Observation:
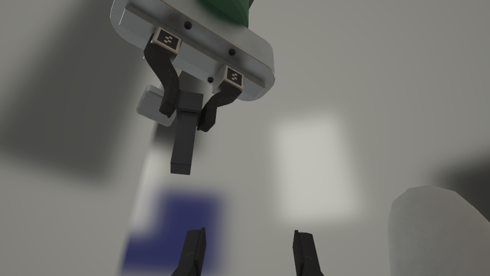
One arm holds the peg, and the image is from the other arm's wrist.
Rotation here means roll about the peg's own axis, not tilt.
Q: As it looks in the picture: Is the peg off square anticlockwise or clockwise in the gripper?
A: anticlockwise

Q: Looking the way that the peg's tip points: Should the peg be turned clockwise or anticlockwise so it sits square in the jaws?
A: anticlockwise

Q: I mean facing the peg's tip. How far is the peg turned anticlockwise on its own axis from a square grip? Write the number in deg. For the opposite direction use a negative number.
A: 23
